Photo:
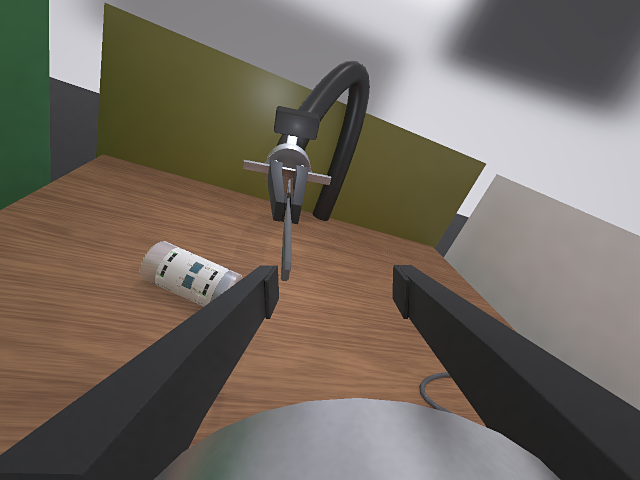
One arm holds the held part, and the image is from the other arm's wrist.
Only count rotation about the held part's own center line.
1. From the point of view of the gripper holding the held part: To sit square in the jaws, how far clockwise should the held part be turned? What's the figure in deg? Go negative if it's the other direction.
0
